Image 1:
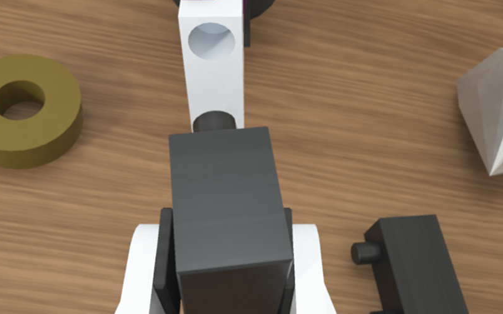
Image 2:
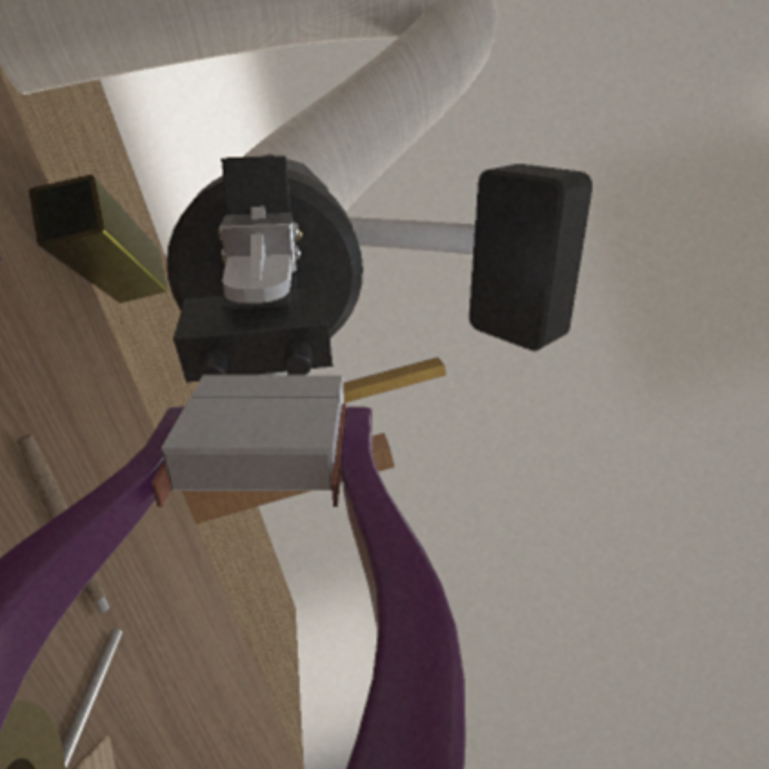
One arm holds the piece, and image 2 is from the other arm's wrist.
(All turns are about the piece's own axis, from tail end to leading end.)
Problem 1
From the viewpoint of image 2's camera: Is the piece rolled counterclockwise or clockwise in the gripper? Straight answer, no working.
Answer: Counterclockwise

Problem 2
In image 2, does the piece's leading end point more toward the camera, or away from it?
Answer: Toward
